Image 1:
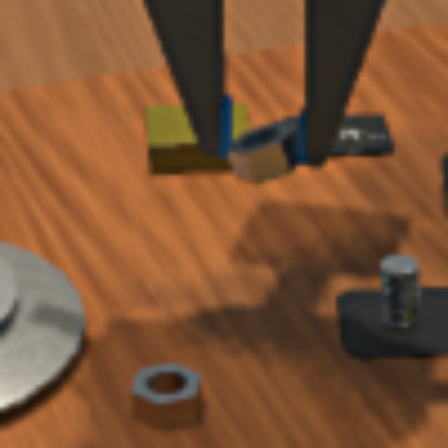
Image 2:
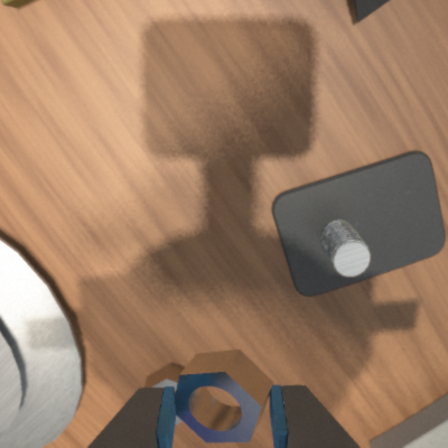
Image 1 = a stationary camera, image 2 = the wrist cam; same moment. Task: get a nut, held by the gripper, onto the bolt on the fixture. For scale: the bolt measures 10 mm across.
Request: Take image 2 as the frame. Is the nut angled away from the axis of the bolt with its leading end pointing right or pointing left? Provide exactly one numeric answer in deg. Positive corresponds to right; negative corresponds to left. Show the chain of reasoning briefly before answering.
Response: Leading end at [230, 385]
10 mm back along its center line: [211, 414]
If it were straight, that would be at [230, 417]
The difference has a component of 17.1 px left
At about 5.45 px/mm, that's 17.1 / 5.45 = 3.1 mm
Its rear end leans asin(3.1 / 10) = 18° that way, so its leading end points right
Final answer: 18
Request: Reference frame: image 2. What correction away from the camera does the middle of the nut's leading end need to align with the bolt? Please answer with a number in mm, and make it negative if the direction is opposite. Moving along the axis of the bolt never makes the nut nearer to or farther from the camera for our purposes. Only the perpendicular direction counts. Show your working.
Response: Image 2: leading end at [230, 385], bolt at [352, 259]
Image 1: leading end at [272, 168], bolt at [400, 263]
Let g be the gap along the axis, d the offset away from image 2's camera, and s the offset to the right in image 2
s ≈ -33.1 mm
In image 2 it looks 9.1 mm out along the axis: 0.45 g + 0.85 d + 0.26 s = 9.1
In image 1 it looks 22.7 mm out along the axis: 0.86 g - 0.51 d + 0.06 s = 22.7
Solving: g = 31.2 mm, d = 4.3 mm
Final answer: -4.3
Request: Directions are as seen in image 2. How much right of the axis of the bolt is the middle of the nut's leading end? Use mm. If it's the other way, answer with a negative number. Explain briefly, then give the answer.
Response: Leading end at [230, 385], bolt at [352, 259]
Gap along the axis ≈ 31.1 mm
Pushed straight on, it lands at [228, 311]
Its miss has a component of 133.8 px left
Scale that way ≈ 4.04 px/mm
Offset = 133.8 / 4.04 = 33.1 mm
Final answer: -33.1
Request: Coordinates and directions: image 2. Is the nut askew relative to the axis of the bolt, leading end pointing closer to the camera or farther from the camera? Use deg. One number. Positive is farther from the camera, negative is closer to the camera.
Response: 7
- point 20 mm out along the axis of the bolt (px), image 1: [402, 195]
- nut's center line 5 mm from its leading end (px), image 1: [265, 150]
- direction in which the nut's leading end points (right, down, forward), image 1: [0.31, 0.85, 0.44]
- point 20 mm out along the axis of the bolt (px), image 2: [374, 295]
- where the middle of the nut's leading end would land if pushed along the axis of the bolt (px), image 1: [273, 275]
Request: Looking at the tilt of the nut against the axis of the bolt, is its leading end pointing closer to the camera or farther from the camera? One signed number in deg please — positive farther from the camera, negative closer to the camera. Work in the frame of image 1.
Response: -6
